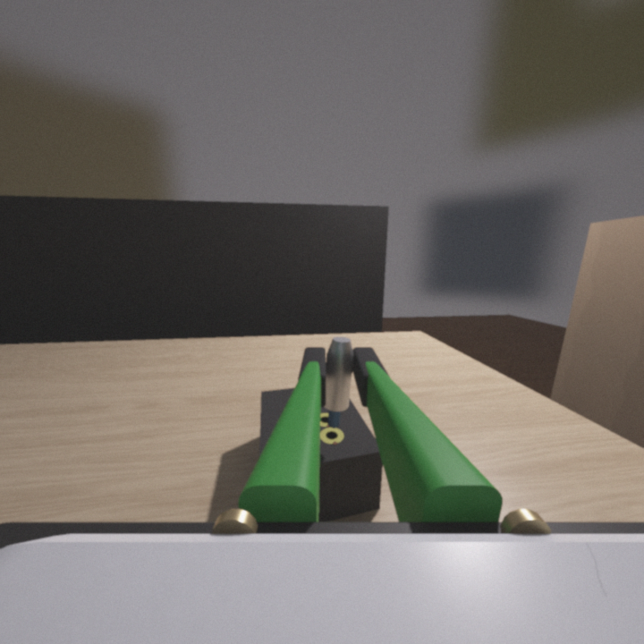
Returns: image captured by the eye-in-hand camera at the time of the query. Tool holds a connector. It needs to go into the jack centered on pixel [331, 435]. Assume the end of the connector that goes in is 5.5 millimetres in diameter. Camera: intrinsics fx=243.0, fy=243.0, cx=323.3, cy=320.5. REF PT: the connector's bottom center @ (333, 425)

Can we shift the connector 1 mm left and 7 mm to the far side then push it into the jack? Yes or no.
No. Tilt the connector's upper end 4° left, pivoting on its bottom. Then make that move, and push it straight in.
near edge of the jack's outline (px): (331, 439)
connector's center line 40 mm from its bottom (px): (341, 340)
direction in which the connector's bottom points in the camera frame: [-0.08, 0.97, 0.22]
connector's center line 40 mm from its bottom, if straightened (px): (334, 340)
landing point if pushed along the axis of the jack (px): (333, 446)
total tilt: 4°
